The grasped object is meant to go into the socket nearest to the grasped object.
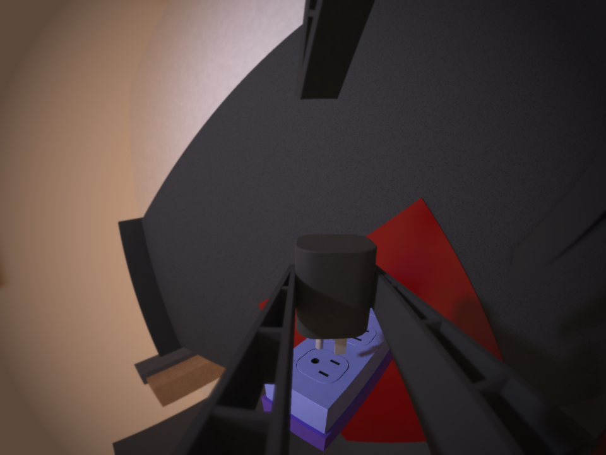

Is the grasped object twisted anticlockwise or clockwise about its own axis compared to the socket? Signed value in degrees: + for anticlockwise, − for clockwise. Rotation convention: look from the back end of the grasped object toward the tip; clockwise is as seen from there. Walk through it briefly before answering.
Across its tip, its midline runs from (315, 347) to (343, 346)
Matched to the socket, that would run from (318, 342) to (341, 352)
So it's rolled about 39° anticlockwise
Final answer: 39
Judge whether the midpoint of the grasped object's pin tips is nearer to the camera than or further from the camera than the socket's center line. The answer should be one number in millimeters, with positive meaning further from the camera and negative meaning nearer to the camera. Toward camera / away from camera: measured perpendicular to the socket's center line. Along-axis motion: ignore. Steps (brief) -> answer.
Tip at (329, 347), socket at (322, 364)
Gap along the axis ≈ 17.6 mm
Pushed straight in, it lands at (327, 367)
Its miss has a component of 2.5 px nearer to the camera
Scale that way ≈ 1.08 px/mm
Offset = 2.5 / 1.08 = 2.3 mm
Final answer: -2.3
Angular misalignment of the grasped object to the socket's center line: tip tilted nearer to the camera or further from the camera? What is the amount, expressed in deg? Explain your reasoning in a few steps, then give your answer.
Tip at (329, 347)
50 mm back along its center line: (334, 269)
If it were straight, that would be at (334, 269)
The difference has a component of 0.0 px further from the camera
At about 0.77 px/mm, that's 0.0 / 0.77 = 0.0 mm
Its back end leans asin(0.0 / 50) = 0° that way
Final answer: 0°
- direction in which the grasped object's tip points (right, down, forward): [0.00, 0.98, 0.22]
